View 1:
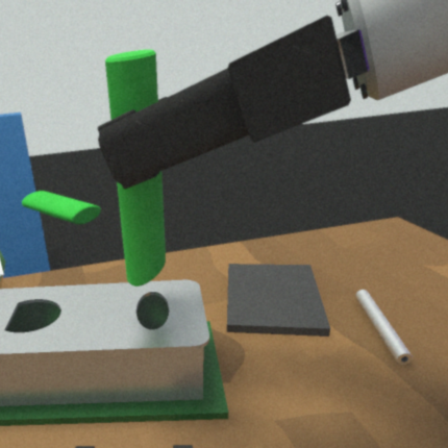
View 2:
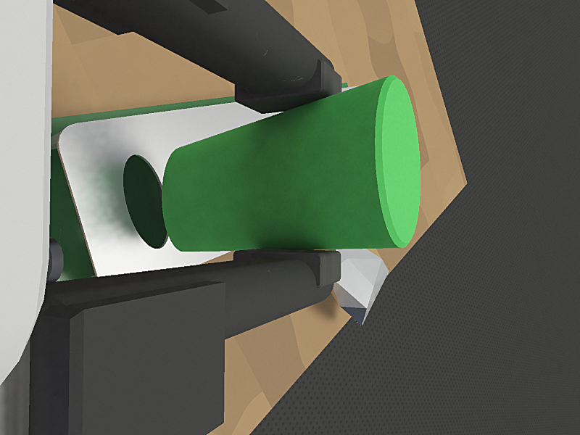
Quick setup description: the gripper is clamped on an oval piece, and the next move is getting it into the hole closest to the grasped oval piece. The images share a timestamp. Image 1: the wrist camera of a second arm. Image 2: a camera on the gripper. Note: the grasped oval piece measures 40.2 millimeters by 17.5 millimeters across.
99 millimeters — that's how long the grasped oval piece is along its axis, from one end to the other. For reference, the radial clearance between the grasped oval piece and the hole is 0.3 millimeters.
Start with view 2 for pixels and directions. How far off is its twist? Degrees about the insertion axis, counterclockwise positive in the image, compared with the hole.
-17

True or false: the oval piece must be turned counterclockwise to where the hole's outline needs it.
True

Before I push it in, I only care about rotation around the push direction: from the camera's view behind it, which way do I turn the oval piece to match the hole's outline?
Counterclockwise

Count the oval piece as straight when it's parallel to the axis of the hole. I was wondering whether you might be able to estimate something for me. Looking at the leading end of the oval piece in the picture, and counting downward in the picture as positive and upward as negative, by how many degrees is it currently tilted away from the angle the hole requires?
+2°

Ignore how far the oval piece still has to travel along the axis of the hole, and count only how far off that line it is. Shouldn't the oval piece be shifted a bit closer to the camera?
Yes

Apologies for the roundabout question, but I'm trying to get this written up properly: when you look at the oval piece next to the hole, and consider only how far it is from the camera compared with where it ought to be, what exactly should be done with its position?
Move it closer to the camera
